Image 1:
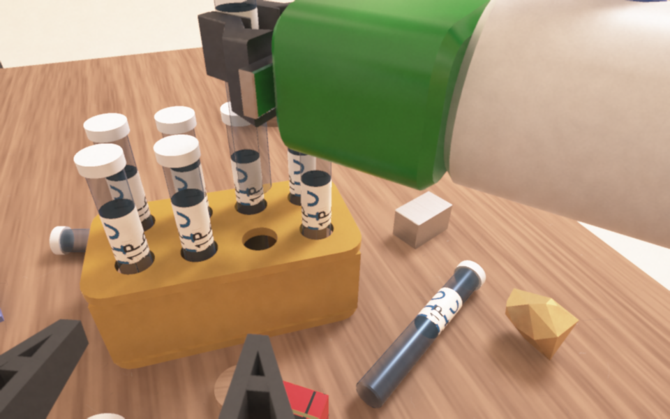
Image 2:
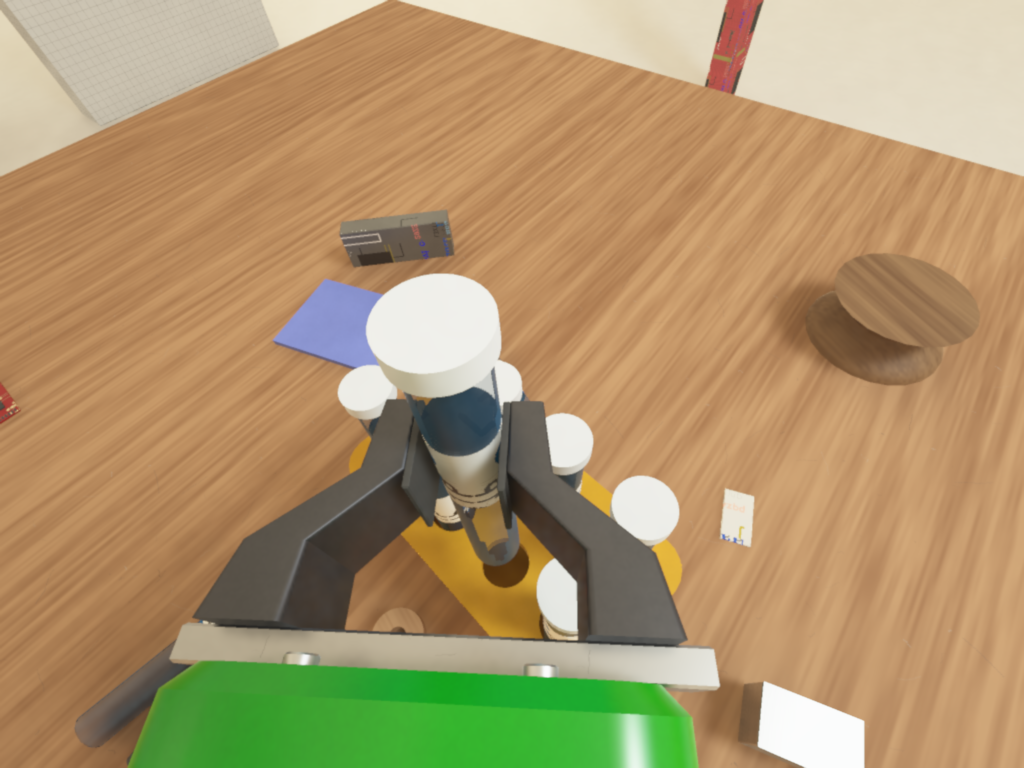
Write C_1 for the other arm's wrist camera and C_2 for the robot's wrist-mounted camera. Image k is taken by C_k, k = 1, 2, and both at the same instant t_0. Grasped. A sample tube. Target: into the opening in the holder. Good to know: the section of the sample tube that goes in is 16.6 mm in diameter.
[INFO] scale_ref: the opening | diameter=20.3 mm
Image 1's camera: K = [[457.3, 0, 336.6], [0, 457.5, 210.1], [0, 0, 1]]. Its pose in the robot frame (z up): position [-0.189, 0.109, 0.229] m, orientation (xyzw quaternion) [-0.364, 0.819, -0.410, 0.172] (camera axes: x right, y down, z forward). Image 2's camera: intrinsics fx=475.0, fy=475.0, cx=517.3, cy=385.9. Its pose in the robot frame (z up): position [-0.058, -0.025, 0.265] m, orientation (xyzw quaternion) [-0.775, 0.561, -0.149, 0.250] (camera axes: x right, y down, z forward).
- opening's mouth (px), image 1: (259, 238)
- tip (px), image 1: (255, 187)
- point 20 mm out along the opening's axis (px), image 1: (256, 210)
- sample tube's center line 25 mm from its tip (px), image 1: (251, 144)
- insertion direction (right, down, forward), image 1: [-0.02, 0.80, 0.60]
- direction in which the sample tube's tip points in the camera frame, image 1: [-0.01, 0.80, 0.60]
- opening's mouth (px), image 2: (505, 562)
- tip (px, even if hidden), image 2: (496, 542)
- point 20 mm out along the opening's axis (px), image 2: (501, 549)
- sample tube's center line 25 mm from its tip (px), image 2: (489, 519)
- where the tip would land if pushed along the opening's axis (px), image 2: (503, 566)
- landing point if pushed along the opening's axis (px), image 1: (261, 240)
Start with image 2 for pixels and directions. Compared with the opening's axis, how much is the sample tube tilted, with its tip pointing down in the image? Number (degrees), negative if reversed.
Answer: +0.3
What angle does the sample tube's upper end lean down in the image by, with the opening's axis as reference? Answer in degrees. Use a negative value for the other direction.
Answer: -0.3
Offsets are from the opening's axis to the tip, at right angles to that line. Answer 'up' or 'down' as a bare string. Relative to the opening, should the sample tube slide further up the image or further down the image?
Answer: up
